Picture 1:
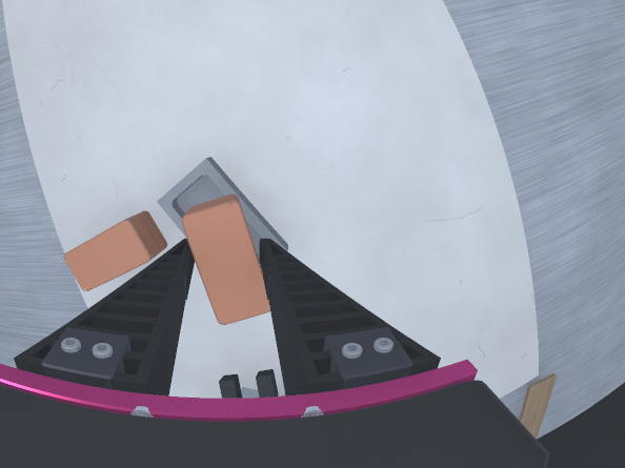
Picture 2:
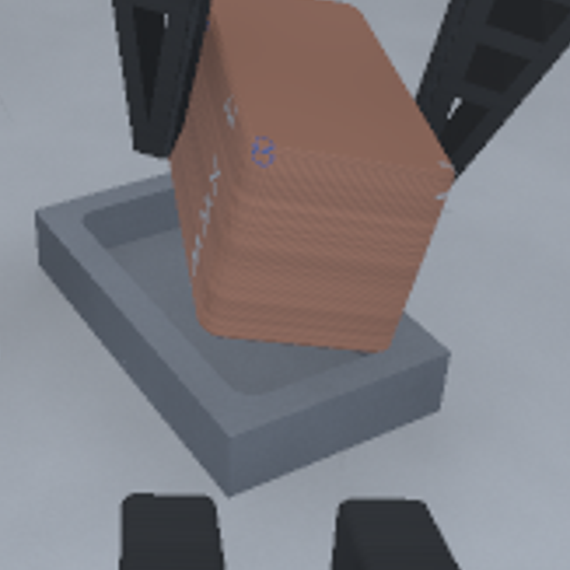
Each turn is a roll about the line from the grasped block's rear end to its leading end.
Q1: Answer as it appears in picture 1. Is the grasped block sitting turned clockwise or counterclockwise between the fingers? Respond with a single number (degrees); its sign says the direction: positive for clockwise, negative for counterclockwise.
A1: -18
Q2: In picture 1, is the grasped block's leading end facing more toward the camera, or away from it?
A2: away
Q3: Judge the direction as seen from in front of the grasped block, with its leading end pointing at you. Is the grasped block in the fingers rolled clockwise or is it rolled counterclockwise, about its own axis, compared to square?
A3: clockwise
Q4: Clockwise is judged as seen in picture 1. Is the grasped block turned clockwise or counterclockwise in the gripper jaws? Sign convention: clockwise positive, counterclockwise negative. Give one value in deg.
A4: -18
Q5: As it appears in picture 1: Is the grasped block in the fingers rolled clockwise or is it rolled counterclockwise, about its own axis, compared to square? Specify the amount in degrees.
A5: 18° counterclockwise
